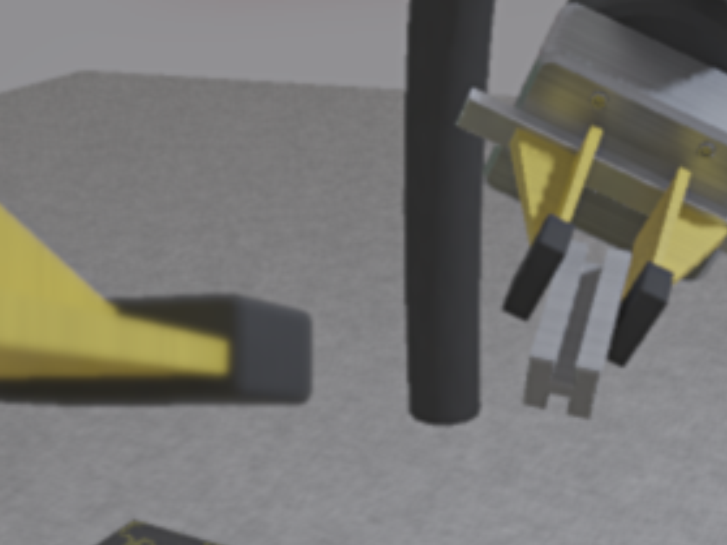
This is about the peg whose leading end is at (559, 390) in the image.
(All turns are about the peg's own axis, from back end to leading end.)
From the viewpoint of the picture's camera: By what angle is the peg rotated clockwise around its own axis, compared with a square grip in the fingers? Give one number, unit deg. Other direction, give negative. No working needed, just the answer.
-16
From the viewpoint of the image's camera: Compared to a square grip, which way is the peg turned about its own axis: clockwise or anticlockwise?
anticlockwise
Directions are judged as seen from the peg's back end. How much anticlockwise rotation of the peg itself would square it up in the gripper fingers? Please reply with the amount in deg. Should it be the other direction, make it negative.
16
